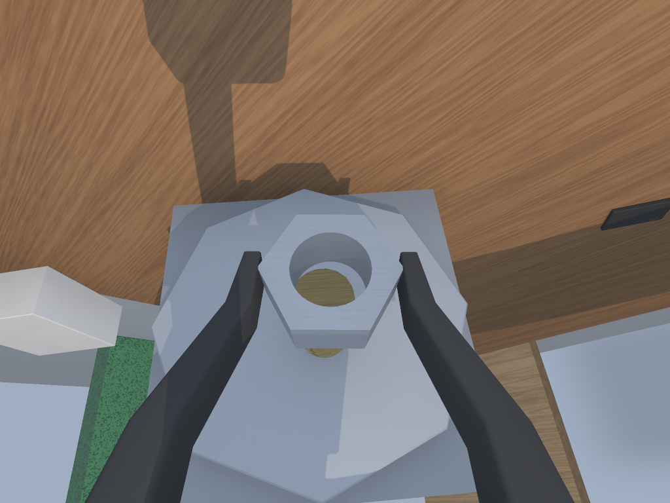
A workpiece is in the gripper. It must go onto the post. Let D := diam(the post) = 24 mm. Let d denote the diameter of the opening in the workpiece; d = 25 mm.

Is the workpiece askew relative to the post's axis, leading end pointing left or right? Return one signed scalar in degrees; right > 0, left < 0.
0
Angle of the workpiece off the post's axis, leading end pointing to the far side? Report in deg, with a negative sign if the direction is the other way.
0
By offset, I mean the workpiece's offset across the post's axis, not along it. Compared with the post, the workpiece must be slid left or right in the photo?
Left
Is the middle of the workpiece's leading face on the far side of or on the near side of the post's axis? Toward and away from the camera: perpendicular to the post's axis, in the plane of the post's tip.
Near side
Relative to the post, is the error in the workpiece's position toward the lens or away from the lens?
Toward the lens
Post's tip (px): (322, 296)
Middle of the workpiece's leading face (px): (330, 293)
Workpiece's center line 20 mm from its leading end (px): (330, 268)
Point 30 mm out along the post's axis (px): (321, 258)
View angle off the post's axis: 22°
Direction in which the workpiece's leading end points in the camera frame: [0.00, 0.48, 0.88]
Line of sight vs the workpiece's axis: 22°
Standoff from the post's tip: 6.1 mm
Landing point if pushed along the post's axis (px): (330, 299)
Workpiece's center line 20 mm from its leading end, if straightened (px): (330, 268)
